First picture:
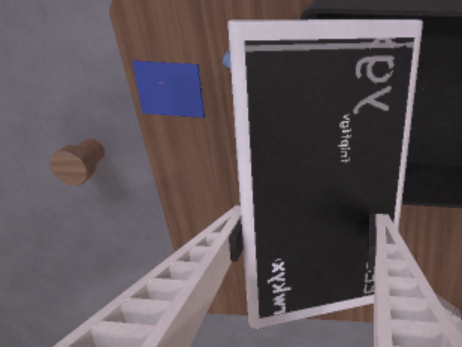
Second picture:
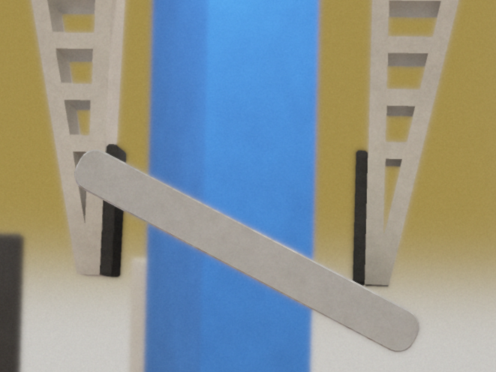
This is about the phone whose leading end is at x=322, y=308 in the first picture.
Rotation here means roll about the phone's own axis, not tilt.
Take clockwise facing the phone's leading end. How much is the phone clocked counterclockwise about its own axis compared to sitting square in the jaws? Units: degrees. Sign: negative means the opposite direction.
-26
